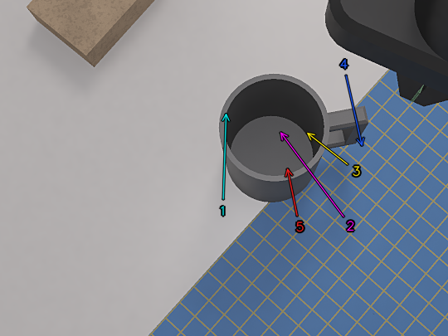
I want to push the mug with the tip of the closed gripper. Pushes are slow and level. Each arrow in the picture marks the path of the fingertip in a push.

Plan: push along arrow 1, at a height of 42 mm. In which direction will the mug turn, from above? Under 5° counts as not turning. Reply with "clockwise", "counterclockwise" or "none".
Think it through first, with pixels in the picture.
The push goes from (223, 199) to (226, 114).
In the picture, it goes mostly up.
The center of mass is at (281, 143).
The push's line passes left of the center of mass.
Pushing up, left of the center of mass, turns it clockwise.
Answer: clockwise
